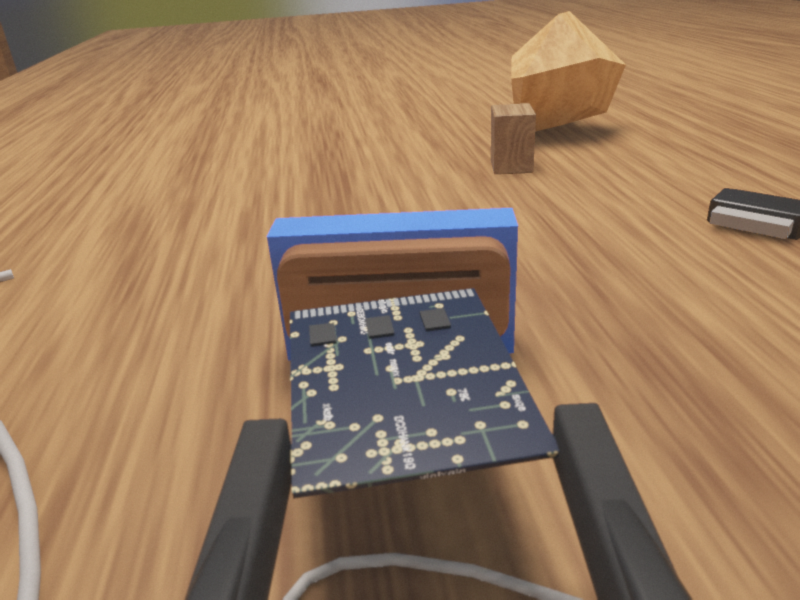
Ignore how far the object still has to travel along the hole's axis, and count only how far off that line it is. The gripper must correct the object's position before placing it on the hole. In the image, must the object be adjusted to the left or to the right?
To the right
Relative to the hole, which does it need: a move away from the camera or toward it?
away
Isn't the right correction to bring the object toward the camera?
No
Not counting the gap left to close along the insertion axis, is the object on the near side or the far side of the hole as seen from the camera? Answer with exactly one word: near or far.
near
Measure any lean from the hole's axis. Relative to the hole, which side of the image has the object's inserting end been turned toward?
Left
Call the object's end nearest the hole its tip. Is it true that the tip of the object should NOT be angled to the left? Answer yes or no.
yes
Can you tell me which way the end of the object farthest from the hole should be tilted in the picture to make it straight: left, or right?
Left
